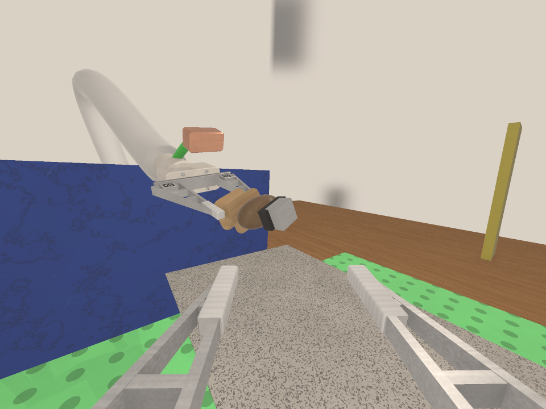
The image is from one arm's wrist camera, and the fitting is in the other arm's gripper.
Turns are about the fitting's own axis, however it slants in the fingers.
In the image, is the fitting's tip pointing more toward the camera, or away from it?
toward
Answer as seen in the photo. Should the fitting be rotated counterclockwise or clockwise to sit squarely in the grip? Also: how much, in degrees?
clockwise, 16 deg
